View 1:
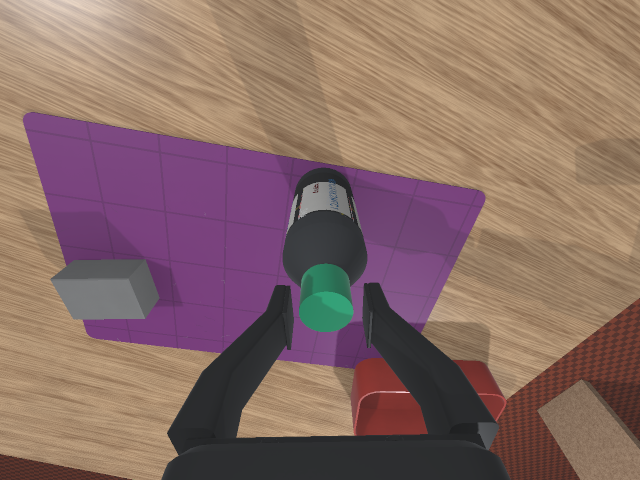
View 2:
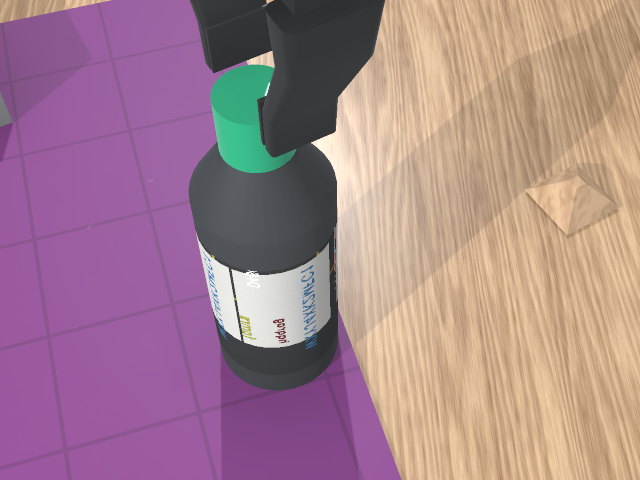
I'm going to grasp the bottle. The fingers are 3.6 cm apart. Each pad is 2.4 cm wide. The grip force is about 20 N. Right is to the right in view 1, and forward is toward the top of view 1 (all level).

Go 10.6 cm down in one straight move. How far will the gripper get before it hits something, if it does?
About 3.0 cm
